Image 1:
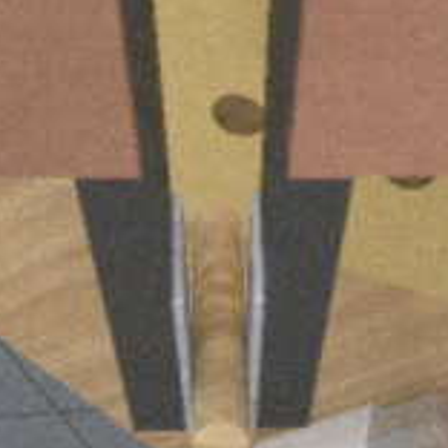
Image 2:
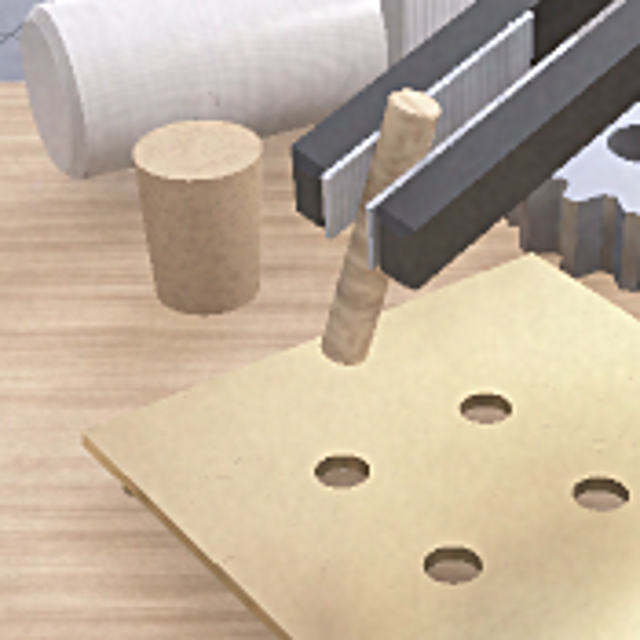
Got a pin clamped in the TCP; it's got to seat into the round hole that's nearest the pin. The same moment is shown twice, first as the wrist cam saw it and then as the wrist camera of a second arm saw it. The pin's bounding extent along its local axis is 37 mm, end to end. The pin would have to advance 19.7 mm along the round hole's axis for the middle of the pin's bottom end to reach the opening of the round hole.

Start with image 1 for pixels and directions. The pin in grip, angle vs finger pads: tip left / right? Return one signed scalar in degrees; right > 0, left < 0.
0
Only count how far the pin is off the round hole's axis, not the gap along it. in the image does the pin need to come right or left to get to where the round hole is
left
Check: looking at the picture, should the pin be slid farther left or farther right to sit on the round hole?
Farther left
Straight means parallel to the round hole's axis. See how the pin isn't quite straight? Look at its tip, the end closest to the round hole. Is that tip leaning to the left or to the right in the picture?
Left
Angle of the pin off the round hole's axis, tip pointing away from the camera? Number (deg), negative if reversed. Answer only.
11
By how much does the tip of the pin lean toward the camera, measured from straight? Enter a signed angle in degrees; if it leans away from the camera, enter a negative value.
-11°
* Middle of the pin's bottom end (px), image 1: (216, 222)
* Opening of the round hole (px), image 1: (239, 115)
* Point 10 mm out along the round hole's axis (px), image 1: (224, 167)
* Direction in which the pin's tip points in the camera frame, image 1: [-0.08, -0.75, 0.66]
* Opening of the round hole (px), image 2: (342, 471)
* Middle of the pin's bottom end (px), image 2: (343, 352)
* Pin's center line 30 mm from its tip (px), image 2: (400, 155)
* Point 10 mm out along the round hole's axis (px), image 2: (340, 410)
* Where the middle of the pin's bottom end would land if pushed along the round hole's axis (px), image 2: (347, 473)
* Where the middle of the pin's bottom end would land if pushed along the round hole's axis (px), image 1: (245, 116)
